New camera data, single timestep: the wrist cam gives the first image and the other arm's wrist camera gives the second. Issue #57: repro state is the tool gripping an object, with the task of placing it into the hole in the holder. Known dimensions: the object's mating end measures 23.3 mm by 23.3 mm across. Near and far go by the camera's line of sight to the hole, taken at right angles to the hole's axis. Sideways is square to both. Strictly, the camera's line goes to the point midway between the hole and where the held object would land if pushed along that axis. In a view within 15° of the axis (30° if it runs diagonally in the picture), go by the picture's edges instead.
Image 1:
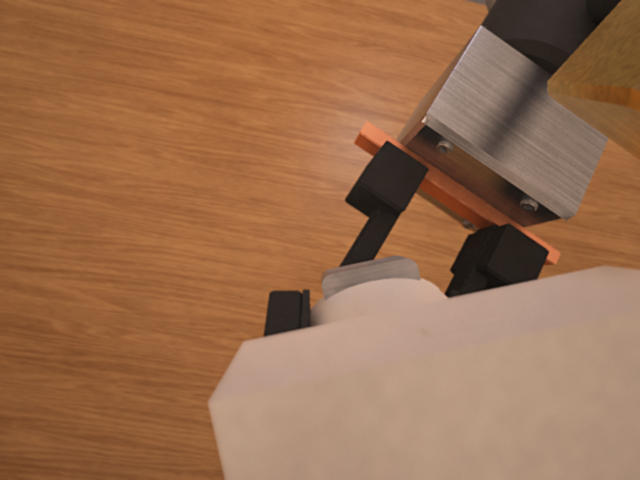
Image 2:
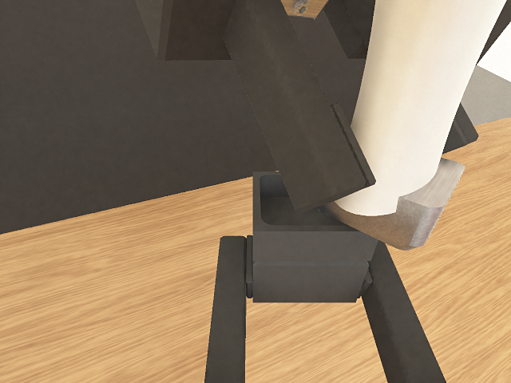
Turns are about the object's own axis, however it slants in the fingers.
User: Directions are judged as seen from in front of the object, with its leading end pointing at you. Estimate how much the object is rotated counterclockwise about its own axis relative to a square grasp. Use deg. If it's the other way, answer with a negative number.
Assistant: -12
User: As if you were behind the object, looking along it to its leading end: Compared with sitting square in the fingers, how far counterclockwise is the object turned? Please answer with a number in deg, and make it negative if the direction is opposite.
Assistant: 12
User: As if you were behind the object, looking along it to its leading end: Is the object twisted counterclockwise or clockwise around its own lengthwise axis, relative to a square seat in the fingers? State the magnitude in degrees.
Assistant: 12 degrees counterclockwise
